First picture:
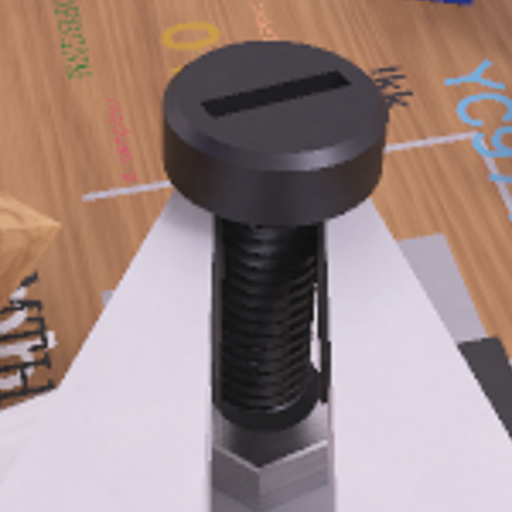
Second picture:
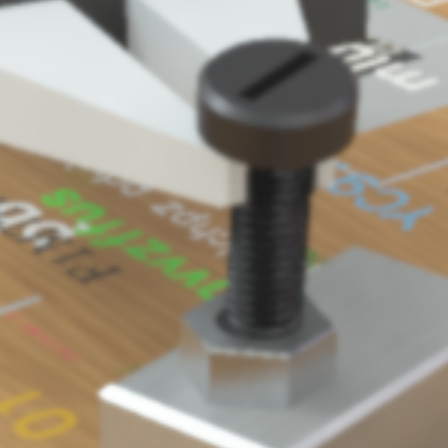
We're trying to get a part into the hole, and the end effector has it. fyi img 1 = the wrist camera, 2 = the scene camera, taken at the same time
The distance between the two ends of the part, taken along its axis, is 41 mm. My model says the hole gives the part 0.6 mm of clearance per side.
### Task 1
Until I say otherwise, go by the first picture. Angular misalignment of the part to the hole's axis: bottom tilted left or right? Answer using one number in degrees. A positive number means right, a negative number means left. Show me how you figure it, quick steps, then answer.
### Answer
Bottom at [258, 380]
30 mm back along its center line: [271, 179]
If it were straight, that would be at [256, 208]
The difference has a component of 14.9 px right
At about 9.65 px/mm, that's 14.9 / 9.65 = 1.5 mm
Its rear end leans asin(1.5 / 30) = 3° that way, so its bottom points left
Answer: -3
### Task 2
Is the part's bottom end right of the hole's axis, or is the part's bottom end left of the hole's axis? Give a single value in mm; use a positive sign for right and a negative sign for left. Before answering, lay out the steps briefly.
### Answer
Bottom at [258, 380], hole at [265, 385]
Gap along the axis ≈ 1.0 mm
Pushed straight in, it lands at [258, 385]
Its miss has a component of 7.0 px left
Scale that way ≈ 8.37 px/mm
Offset = 7.0 / 8.37 = 0.8 mm
Answer: -0.8
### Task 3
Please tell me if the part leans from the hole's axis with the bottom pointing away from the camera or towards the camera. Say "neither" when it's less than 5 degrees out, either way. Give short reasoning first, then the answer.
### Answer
If it were straight, the part would be seen about 36° from end-on
It's seen about 44° from end-on
Its rear end leans 44 - 36 = 8° away from the camera, so its bottom points towards the camera
Answer: Towards
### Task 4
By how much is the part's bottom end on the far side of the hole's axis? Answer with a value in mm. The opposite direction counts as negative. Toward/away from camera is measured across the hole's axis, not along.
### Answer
0.0
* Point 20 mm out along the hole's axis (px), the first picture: [265, 277]
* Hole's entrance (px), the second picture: [258, 320]
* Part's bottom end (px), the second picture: [264, 313]
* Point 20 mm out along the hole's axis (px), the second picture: [262, 197]
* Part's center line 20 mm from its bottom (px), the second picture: [271, 201]
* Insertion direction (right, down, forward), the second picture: [0.01, 0.82, 0.57]
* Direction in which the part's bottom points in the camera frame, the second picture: [0.00, 0.72, 0.69]
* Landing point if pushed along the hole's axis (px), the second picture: [263, 319]
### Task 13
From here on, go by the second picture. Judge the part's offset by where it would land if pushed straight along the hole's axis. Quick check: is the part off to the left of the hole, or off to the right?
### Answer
It's off to the right.
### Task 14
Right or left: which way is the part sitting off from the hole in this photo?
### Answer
right
